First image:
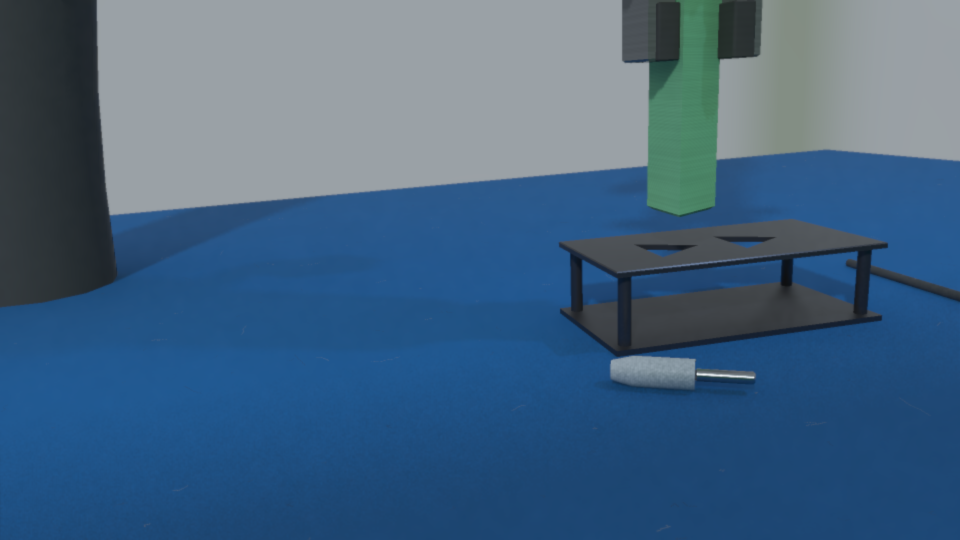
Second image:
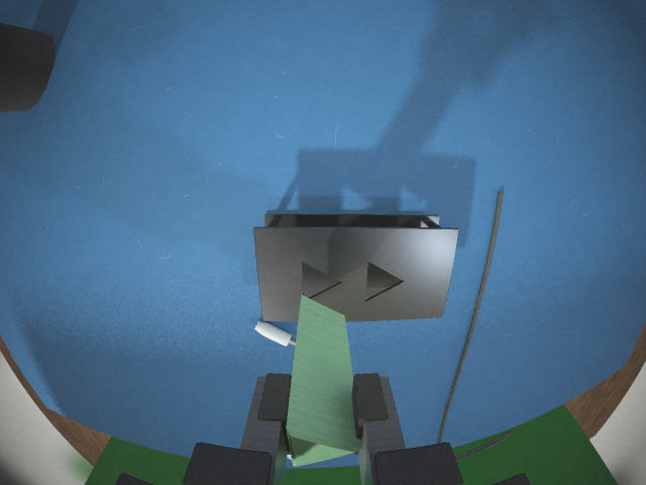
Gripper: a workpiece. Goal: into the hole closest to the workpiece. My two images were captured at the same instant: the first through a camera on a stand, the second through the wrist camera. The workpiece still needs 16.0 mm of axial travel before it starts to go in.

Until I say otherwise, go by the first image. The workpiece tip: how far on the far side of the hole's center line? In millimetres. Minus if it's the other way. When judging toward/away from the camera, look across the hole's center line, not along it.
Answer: -8.8

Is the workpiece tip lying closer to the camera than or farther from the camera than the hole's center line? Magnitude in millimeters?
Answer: closer, 8.8 mm
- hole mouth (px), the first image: (664, 248)
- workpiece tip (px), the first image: (680, 211)
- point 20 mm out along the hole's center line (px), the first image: (665, 197)
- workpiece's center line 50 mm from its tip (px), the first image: (683, 73)
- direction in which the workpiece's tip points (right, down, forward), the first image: [0.04, 0.97, 0.23]
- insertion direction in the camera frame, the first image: [0.04, 0.97, 0.24]
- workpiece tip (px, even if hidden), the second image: (316, 314)
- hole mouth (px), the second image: (315, 282)
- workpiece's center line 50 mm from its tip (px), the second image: (315, 387)
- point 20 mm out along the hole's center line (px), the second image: (314, 301)
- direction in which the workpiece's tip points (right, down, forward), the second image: [-0.01, -0.32, 0.95]
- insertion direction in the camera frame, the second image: [0.00, -0.32, 0.95]
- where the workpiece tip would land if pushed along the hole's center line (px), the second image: (317, 299)
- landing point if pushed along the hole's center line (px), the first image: (679, 253)

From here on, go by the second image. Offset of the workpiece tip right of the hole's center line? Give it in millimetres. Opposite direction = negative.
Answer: +1.2
